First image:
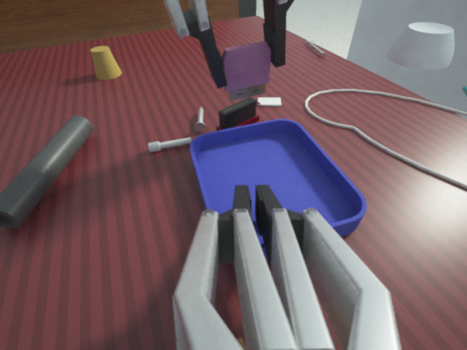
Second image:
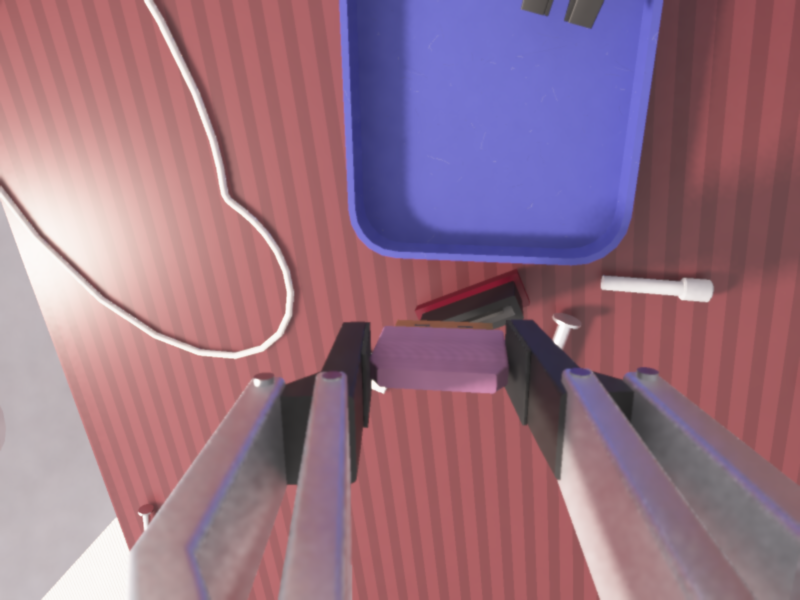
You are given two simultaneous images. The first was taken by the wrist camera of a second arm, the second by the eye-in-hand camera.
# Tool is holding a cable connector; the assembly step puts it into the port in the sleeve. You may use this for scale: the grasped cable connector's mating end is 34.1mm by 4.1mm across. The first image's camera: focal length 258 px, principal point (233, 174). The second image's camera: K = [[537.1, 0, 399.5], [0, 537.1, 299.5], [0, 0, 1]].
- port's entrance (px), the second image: (468, 324)
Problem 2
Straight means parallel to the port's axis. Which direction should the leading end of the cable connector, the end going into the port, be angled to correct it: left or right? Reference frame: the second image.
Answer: right
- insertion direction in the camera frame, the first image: [0.03, 0.72, 0.70]
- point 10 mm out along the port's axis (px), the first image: (237, 95)
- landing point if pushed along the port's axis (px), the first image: (247, 105)
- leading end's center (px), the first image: (247, 96)
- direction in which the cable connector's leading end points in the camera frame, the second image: [0.13, -0.30, 0.94]
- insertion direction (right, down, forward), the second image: [0.18, -0.35, 0.92]
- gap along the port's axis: 9 mm
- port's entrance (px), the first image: (237, 105)
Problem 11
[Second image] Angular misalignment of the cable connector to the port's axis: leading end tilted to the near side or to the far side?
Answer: far side
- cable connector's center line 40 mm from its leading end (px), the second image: (437, 374)
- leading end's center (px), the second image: (444, 326)
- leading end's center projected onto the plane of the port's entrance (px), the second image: (446, 316)
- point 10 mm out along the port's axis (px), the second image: (467, 335)
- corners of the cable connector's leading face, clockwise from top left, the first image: (228, 99), (263, 91), (265, 93), (230, 101)
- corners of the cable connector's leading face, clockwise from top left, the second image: (397, 319), (492, 322), (492, 333), (397, 329)
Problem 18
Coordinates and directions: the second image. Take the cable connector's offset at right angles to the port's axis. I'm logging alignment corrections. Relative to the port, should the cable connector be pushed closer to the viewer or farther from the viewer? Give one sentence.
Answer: It should be pushed farther from the viewer.
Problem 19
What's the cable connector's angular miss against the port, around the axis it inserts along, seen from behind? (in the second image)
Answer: 24 degrees clockwise
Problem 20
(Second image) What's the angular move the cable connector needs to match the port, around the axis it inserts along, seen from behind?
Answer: 24 degrees counterclockwise
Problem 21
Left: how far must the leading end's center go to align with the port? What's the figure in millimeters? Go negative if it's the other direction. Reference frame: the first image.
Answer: 9
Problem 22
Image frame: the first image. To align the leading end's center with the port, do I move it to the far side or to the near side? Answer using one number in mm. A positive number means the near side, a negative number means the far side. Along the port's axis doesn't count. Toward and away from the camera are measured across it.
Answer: 0
